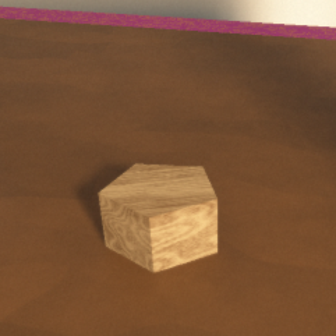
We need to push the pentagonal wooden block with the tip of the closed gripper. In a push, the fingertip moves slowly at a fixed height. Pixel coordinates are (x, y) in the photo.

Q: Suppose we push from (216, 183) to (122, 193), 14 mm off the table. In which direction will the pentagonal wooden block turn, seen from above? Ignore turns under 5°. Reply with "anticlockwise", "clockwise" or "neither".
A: anticlockwise
